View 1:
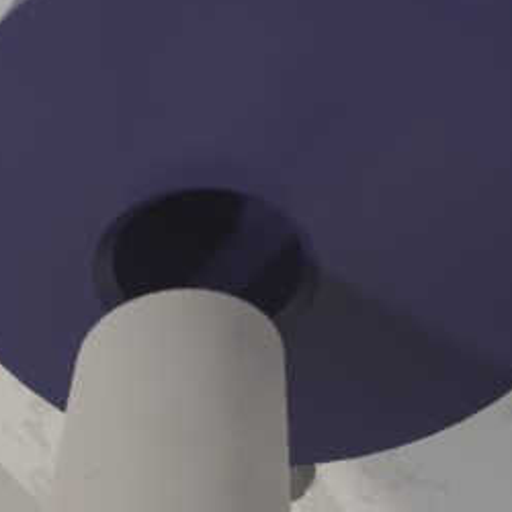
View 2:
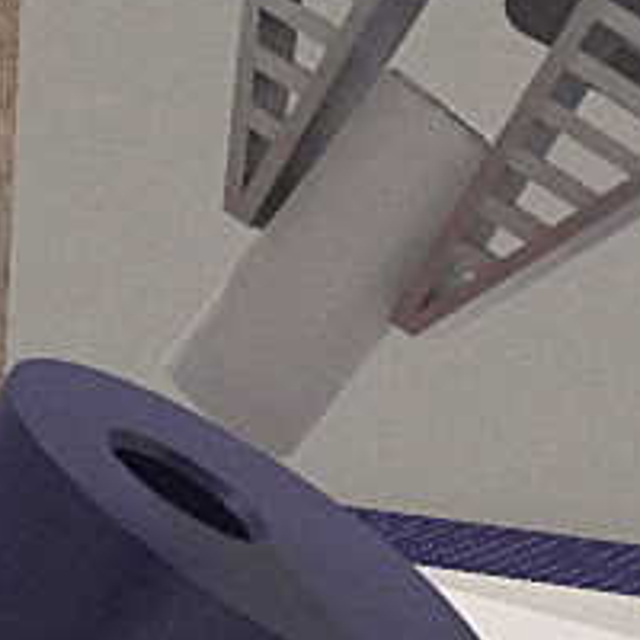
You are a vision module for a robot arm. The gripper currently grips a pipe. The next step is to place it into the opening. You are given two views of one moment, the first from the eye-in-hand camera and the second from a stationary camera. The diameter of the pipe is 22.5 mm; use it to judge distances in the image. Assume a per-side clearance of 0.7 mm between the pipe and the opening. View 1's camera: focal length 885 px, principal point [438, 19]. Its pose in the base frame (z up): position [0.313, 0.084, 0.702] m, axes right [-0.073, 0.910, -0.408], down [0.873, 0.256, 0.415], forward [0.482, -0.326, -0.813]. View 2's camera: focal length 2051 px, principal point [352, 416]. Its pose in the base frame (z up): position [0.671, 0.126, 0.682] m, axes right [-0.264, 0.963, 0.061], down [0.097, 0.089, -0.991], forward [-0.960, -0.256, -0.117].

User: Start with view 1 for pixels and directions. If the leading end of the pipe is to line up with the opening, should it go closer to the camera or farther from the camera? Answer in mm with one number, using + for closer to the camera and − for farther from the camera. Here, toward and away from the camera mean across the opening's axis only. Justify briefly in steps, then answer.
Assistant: View 1: tip at [183, 365], opening at [208, 276]
View 2: tip at [227, 407], opening at [189, 485]
Let g be the gap along the axis, d the offset away from view 1's camera, and s the offset to the right in view 1
s ≈ -1.1 mm
In view 1 it looks 9.8 mm out along the axis: 0.68 g + 0.74 d = 9.8
In view 2 it looks 12.2 mm out along the axis: 0.97 g - 0.23 d - 0.1 s = 12.2
Solving: g = 12.8 mm, d = 1.5 mm
Answer: +1.5

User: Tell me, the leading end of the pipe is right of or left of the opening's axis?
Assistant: Left

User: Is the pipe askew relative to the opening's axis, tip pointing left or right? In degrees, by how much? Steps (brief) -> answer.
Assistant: Tip at [183, 365]
10 mm back along its center line: [176, 441]
If it were straight, that would be at [169, 441]
The difference has a component of 7.7 px right
At about 9.99 px/mm, that's 7.7 / 9.99 = 0.8 mm
Its back end leans asin(0.8 / 10) = 5° that way, so its tip points left
Answer: 5° left
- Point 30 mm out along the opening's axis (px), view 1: [170, 496]
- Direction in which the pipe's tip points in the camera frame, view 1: [-0.19, -0.45, 0.87]
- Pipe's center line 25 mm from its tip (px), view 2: [335, 269]
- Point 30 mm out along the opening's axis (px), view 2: [304, 313]
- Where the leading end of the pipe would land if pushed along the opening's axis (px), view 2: [178, 481]
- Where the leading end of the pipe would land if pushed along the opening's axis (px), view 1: [197, 284]

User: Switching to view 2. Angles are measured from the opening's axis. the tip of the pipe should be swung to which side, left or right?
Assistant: right

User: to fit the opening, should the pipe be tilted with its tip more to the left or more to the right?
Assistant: right

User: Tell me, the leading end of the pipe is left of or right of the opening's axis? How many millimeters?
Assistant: 1.6 mm left

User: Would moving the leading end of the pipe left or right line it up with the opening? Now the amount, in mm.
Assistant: 1.6 mm right
